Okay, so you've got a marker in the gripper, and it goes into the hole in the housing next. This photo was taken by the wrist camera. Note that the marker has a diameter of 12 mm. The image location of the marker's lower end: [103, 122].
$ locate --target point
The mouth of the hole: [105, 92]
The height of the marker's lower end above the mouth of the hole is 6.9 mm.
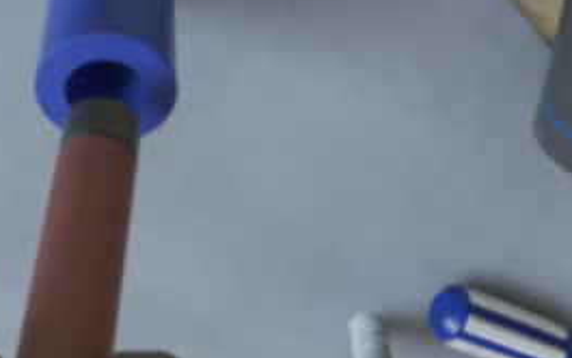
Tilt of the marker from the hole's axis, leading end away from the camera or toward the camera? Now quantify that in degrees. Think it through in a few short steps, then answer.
If it were straight, the marker would be seen about 40° from end-on
It's seen about 41° from end-on
Its back end leans 41 - 40 = 1° away from the camera, so its leading end points toward the camera
Answer: 1° toward
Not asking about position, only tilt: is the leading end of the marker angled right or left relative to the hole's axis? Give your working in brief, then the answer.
Leading end at [103, 122]
30 mm back along its center line: [78, 270]
If it were straight, that would be at [93, 268]
The difference has a component of 14.5 px left
At about 7.56 px/mm, that's 14.5 / 7.56 = 1.9 mm
Its back end leans asin(1.9 / 30) = 4° that way, so its leading end points right
Answer: Right
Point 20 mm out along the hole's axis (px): [99, 177]
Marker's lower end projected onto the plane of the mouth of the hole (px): [105, 95]
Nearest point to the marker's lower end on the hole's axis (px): [103, 119]
